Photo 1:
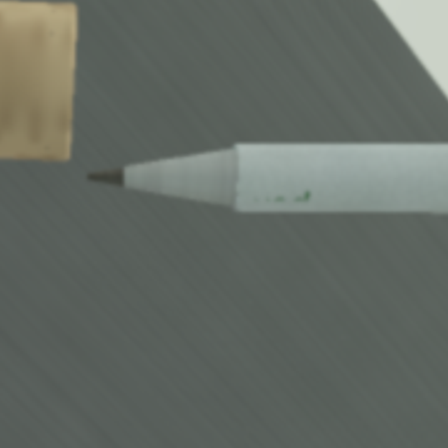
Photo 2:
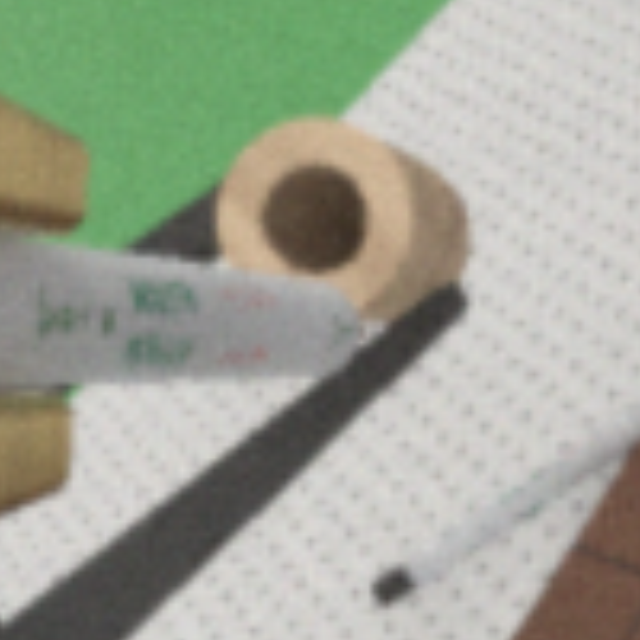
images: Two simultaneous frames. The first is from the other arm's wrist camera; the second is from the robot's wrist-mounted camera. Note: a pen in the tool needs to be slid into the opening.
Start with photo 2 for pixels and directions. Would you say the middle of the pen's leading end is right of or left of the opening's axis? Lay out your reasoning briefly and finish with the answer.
Leading end at (362, 332), opening at (314, 219)
Gap along the axis ≈ 2.5 mm
Pushed straight in, it lands at (366, 332)
Its miss has a component of 51.5 px right
Scale that way ≈ 9.65 px/mm
Offset = 51.5 / 9.65 = 5.3 mm
So: right
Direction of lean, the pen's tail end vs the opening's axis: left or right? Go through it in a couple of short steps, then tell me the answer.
Leading end at (362, 332)
50 mm back along its center line: (211, 323)
If it were straight, that would be at (242, 331)
The difference has a component of 31.8 px left
At about 12.64 px/mm, that's 31.8 / 12.64 = 2.5 mm
Its tail end leans asin(2.5 / 50) = 3° that way, so its leading end points right
So: left
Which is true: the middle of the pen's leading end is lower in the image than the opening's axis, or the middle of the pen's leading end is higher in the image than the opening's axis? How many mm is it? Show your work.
Leading end at (362, 332), opening at (314, 219)
Gap along the axis ≈ 2.5 mm
Pushed straight in, it lands at (366, 332)
Its miss has a component of 113.8 px down in the image
Scale that way ≈ 9.91 px/mm
Offset = 113.8 / 9.91 = 11.5 mm
So: 11.5 mm lower
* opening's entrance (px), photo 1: (72, 83)
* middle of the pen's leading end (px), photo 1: (87, 176)
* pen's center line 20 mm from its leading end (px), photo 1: (239, 177)
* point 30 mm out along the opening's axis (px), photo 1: (296, 93)
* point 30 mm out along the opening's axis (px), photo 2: (244, 200)
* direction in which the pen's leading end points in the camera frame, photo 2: [0.45, 0.02, 0.89]
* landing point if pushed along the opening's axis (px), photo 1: (68, 175)
